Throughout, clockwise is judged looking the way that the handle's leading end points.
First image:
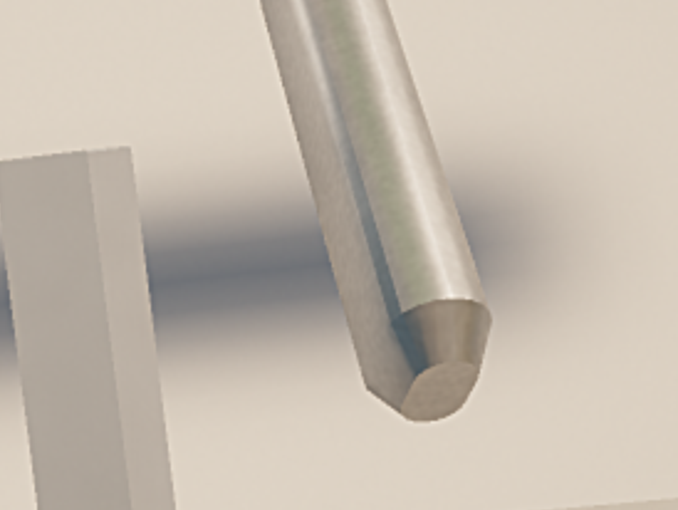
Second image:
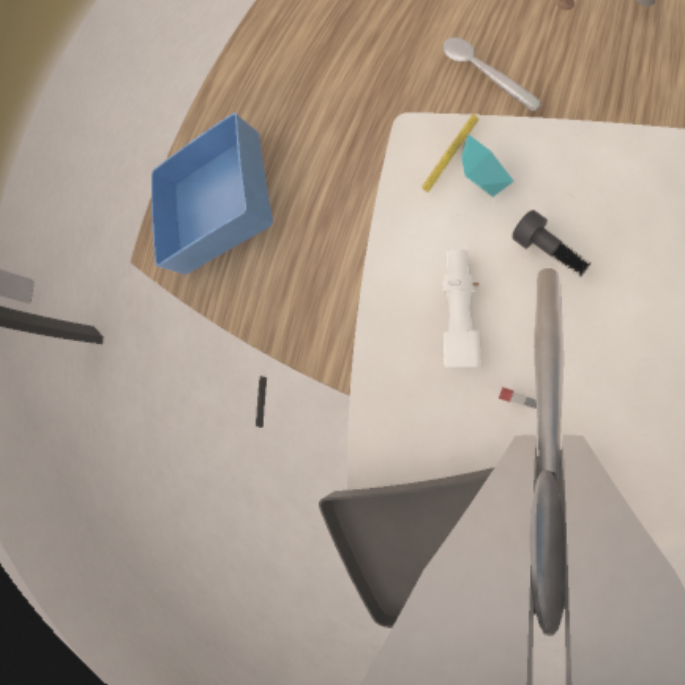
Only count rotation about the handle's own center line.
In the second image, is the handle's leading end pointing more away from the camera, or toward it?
Away
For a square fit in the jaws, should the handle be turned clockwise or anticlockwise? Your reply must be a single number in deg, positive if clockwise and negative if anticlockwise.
10
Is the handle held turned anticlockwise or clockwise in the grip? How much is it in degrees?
Anticlockwise, 10 deg
